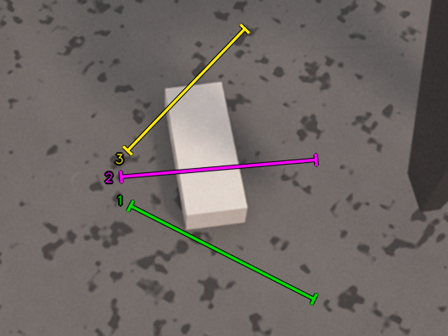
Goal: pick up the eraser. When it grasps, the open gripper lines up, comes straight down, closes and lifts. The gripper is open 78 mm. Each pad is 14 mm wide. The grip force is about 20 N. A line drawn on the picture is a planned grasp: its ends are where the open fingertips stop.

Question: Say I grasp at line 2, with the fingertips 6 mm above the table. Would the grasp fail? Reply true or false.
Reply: false
